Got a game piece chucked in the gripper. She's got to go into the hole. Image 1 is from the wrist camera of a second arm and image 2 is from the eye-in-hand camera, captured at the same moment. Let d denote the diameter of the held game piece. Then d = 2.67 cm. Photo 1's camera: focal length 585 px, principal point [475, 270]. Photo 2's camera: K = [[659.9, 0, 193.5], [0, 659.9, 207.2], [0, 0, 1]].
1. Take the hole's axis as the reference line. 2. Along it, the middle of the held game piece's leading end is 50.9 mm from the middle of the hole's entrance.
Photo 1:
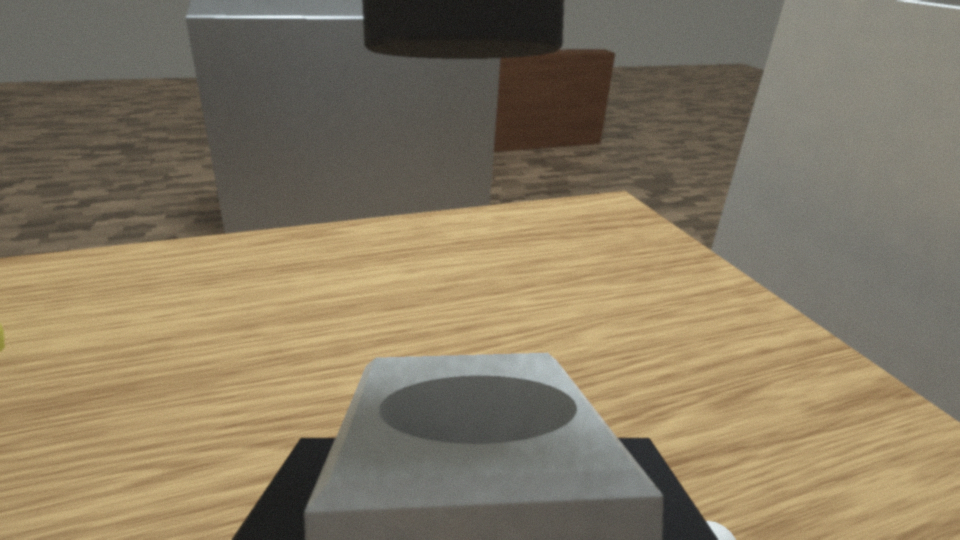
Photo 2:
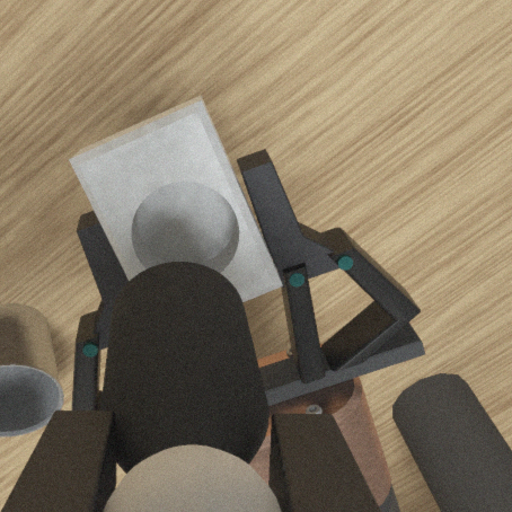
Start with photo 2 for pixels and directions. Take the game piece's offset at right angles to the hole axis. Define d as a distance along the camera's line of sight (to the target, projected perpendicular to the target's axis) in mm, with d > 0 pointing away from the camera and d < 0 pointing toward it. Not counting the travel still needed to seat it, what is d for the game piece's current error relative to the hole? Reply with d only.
3.2
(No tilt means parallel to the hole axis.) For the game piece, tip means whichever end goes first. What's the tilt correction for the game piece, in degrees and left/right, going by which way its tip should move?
4.0° right
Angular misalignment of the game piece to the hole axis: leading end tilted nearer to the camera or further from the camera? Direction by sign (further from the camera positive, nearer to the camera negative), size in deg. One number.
-7.7
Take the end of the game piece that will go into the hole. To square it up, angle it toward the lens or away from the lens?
Away from the lens
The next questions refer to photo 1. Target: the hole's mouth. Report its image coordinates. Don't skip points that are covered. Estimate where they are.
[477, 404]
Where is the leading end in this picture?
[463, 50]
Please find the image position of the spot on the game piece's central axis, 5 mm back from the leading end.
[463, 11]
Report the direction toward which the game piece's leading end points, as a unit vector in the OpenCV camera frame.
[0.00, 0.97, 0.26]
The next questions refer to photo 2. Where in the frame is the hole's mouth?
[185, 234]
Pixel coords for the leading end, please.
[178, 320]
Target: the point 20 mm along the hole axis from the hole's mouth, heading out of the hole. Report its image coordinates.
[183, 257]
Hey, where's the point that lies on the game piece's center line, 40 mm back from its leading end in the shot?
[187, 467]
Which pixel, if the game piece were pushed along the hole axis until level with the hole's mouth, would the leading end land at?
[183, 245]
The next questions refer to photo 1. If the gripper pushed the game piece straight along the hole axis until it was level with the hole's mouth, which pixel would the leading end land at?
[468, 410]
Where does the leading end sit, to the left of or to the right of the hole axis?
Left
